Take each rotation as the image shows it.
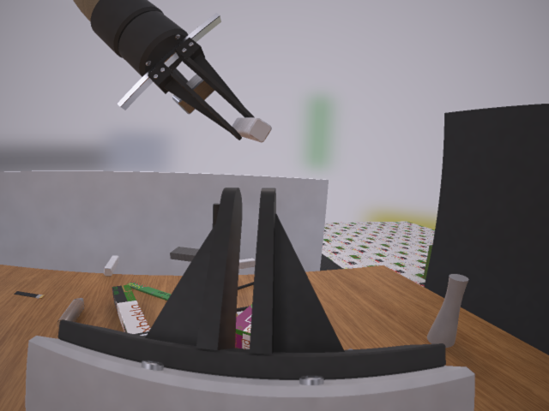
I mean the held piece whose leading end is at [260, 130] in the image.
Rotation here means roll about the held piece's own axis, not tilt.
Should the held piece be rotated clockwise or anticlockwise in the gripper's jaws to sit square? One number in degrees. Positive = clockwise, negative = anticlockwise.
14
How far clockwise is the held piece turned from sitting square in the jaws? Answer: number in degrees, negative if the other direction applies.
-14
